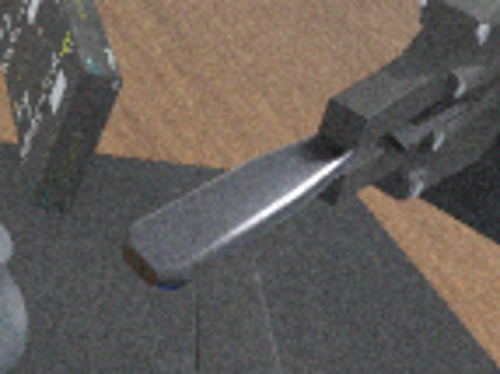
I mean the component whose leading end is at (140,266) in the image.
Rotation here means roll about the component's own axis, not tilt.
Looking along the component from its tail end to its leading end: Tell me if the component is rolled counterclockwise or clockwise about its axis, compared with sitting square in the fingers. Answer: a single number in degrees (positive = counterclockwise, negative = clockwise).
15
